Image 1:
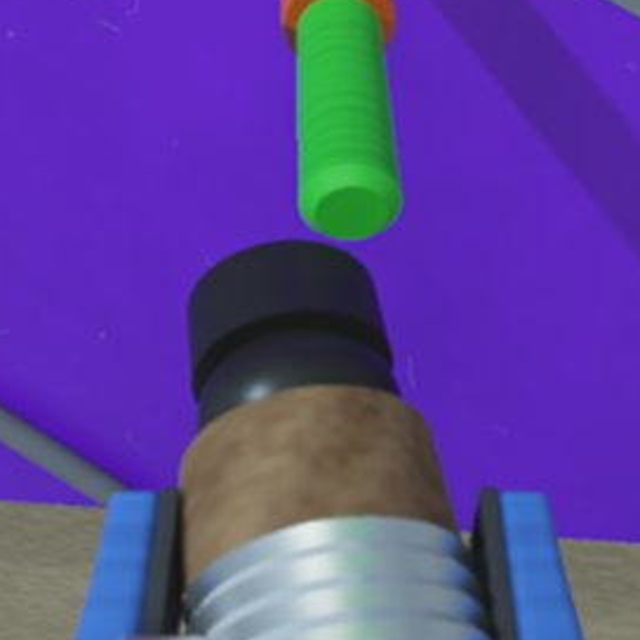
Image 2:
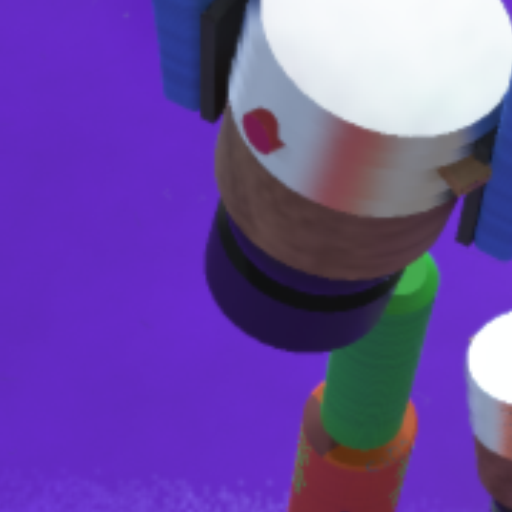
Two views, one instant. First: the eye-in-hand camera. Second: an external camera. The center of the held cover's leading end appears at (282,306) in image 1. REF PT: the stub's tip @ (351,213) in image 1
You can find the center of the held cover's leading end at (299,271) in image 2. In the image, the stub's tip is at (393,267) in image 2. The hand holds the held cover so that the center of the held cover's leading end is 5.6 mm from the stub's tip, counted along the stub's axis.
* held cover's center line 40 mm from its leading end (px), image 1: (328,588)
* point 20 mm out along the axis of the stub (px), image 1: (359,331)
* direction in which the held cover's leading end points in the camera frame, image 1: [-0.16, -0.69, 0.71]
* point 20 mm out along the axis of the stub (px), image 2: (411,184)
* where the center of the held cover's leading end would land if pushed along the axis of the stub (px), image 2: (296,293)
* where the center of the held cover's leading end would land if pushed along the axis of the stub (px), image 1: (282,275)
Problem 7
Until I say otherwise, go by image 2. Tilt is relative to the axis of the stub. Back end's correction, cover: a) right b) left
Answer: b
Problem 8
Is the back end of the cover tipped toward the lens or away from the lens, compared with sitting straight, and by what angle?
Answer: Toward the lens, 3°
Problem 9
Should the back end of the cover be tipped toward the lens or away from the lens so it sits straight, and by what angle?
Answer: Away from the lens, 3°
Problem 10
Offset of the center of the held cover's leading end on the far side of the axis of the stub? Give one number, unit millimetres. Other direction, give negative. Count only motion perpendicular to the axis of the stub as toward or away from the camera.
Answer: -7.5
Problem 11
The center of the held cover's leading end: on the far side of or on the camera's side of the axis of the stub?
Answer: camera's side
